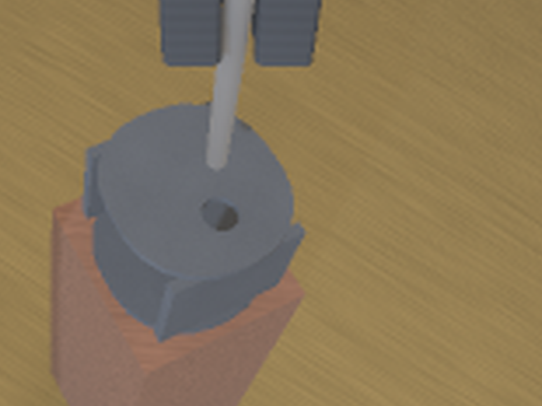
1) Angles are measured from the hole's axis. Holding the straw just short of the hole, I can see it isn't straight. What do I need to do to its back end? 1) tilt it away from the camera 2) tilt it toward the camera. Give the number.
1

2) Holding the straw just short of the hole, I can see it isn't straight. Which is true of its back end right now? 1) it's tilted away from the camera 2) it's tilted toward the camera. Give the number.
2

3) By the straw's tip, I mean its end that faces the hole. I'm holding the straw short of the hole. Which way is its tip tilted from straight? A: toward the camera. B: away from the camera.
B

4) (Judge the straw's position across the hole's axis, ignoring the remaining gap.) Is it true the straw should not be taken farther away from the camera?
Yes

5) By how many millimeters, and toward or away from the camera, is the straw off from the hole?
5.2 mm away from the camera.

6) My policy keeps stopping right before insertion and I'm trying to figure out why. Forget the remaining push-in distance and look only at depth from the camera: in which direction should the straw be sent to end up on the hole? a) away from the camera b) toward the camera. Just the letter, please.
b

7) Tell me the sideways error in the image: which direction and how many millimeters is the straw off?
Left, 4.5 mm

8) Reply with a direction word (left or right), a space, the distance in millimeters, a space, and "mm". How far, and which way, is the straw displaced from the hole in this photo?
left 4.5 mm

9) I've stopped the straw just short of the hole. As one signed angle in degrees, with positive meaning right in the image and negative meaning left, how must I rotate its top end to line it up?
3°

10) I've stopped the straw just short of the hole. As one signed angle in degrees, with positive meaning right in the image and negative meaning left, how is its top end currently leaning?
-3°
